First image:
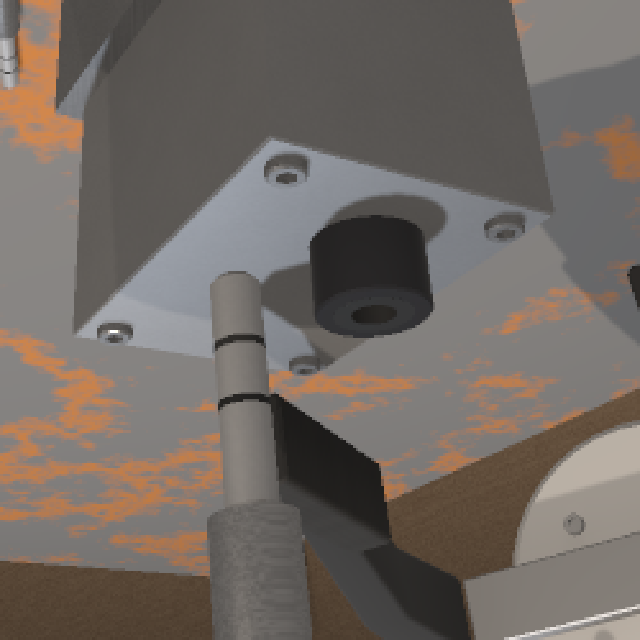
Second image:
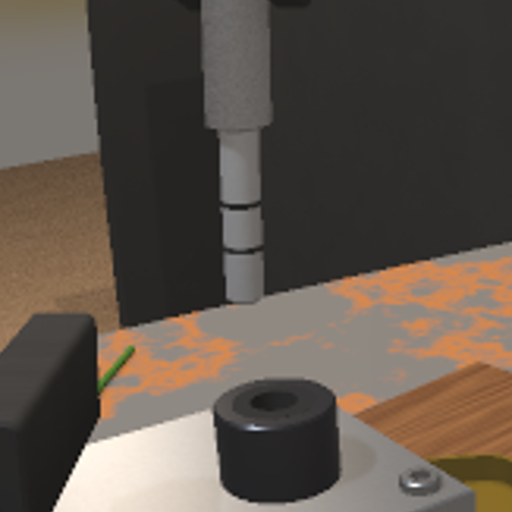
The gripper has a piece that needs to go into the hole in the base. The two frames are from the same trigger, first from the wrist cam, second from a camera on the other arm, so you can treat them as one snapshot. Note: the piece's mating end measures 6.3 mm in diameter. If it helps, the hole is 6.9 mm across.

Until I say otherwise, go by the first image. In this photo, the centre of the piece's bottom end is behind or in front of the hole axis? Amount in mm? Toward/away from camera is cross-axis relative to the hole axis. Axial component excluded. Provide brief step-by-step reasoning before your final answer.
The first image: leading end at [234, 278], hole at [374, 314]
The second image: leading end at [245, 300], hole at [274, 401]
Let g be the gap along the axis, d the offset away from the first image's camera, and s the offset to the right in the first image
s ≈ -18.8 mm
In the first image it looks -6.2 mm out along the axis: 0.91 g + 0.41 d + 0.02 s = -6.2
In the second image it looks 17.1 mm out along the axis: 0.92 g - 0.35 d - 0.21 s = 17.1
Solving: g = 4.8 mm, d = -24.9 mm
Final answer: 24.9 mm in front
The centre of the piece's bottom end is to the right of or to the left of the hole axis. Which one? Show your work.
Leading end at [234, 278], hole at [374, 314]
Gap along the axis ≈ 4.9 mm
Pushed straight in, it lands at [233, 244]
Its miss has a component of 135.1 px to the left
Scale that way ≈ 7.2 px/mm
Offset = 135.1 / 7.2 = 18.8 mm
Final answer: Left
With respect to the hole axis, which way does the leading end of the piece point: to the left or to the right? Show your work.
Leading end at [234, 278]
30 mm back along its center line: [253, 516]
If it were straight, that would be at [242, 517]
The difference has a component of 11.5 px to the right
At about 8.84 px/mm, that's 11.5 / 8.84 = 1.3 mm
Its tail end leans asin(1.3 / 30) = 2° that way, so its leading end points to the left
Final answer: Left
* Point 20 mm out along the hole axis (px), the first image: [387, 446]
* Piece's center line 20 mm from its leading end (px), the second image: [240, 184]
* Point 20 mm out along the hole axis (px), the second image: [262, 266]
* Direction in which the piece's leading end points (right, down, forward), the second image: [-0.01, 0.93, 0.38]
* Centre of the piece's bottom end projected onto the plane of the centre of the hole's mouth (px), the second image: [248, 328]
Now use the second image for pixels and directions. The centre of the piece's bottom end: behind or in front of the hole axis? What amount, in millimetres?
31.2 mm behind
